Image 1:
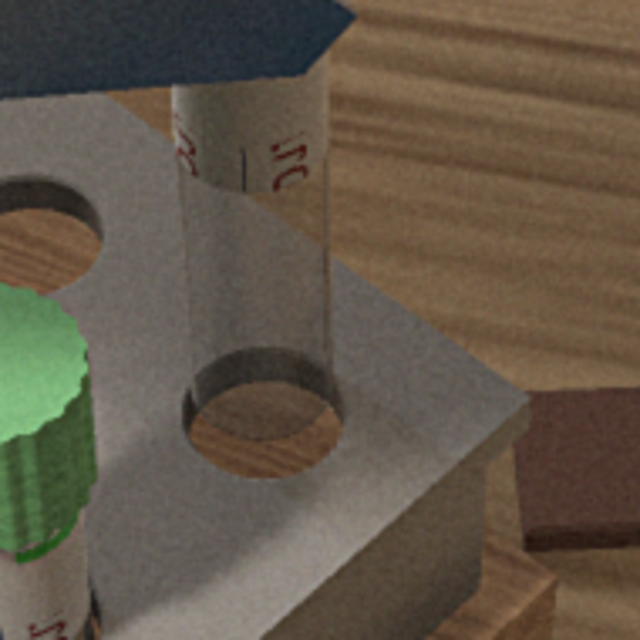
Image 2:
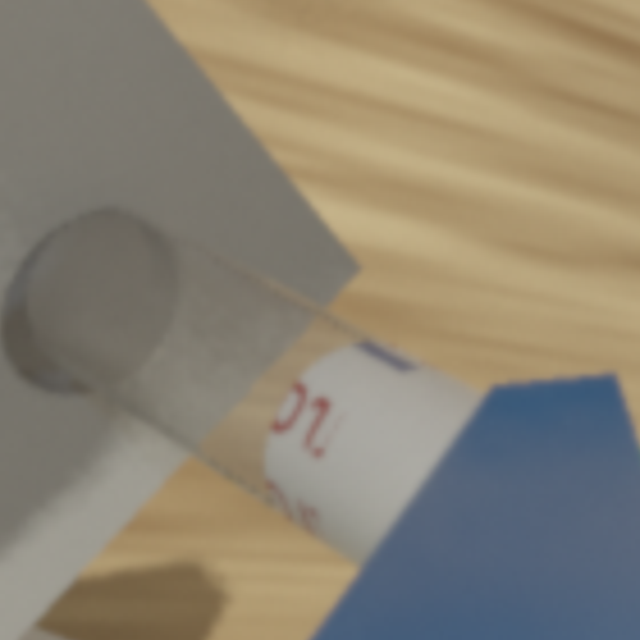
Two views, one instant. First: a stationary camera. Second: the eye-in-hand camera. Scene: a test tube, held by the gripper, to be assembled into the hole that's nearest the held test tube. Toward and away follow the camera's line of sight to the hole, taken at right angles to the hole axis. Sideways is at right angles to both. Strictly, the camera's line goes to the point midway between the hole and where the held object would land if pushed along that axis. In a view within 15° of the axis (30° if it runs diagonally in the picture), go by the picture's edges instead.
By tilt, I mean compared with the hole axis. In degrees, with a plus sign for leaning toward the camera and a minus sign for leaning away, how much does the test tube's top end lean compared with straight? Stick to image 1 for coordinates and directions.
-4.1°
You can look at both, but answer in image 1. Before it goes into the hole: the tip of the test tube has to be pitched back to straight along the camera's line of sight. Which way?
Away from the lens
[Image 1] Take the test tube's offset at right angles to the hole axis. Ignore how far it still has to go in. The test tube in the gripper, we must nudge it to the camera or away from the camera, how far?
To the camera, 2 mm.
